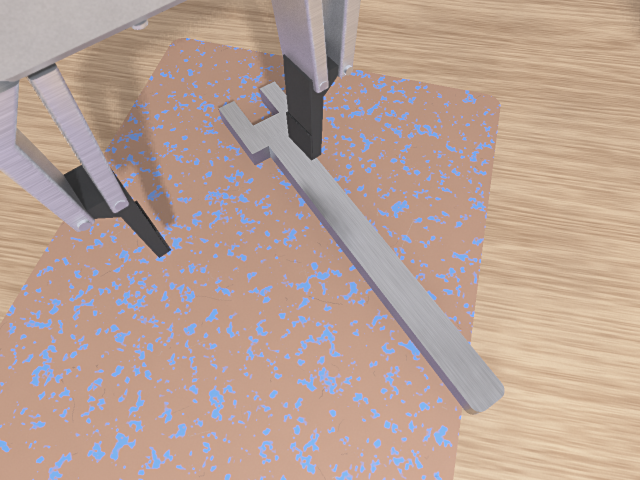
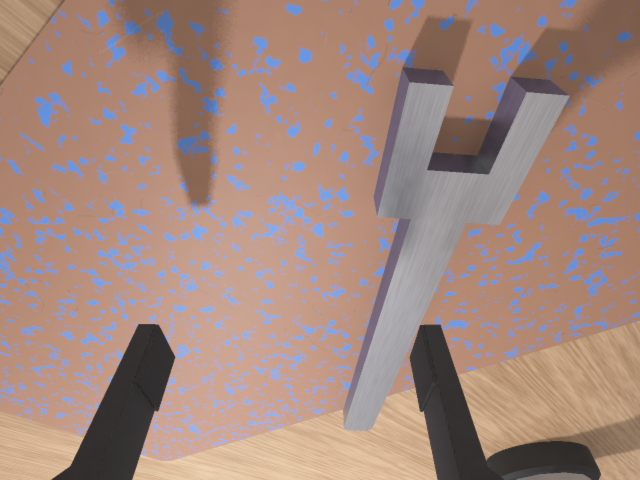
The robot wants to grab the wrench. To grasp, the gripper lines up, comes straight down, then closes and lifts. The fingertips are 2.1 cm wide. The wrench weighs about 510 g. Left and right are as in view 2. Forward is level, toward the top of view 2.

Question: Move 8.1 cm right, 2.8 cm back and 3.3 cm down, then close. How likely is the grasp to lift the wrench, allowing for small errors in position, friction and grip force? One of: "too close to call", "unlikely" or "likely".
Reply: too close to call

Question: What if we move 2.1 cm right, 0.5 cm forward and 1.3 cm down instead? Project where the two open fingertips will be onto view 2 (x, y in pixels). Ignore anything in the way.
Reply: (231, 302) and (466, 303)

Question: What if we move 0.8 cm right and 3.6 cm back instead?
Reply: (211, 387) and (418, 388)

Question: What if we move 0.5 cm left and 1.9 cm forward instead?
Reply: (137, 309) and (409, 310)

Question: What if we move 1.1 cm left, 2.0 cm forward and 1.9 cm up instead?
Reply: (89, 363) and (400, 363)

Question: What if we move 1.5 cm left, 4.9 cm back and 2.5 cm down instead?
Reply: (180, 352) and (357, 352)

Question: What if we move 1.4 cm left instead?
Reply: (128, 341) and (374, 341)

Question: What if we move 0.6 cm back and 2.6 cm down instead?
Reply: (190, 294) and (400, 295)
